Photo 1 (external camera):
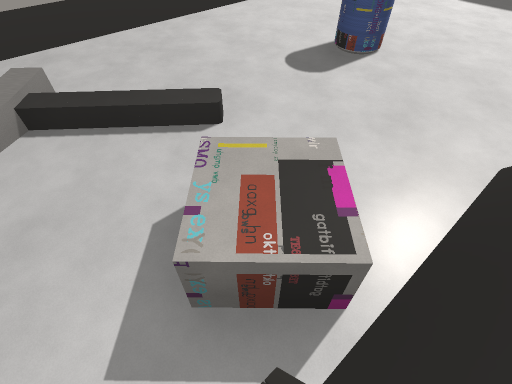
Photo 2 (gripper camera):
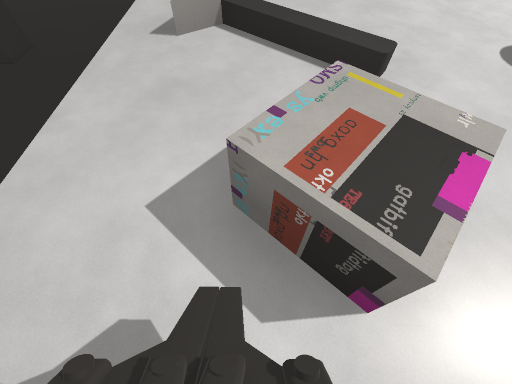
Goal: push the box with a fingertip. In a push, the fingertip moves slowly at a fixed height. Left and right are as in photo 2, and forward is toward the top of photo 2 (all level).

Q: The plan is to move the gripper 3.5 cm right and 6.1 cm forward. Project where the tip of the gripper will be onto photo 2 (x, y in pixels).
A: [305, 174]

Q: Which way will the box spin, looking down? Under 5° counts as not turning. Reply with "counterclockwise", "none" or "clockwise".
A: clockwise
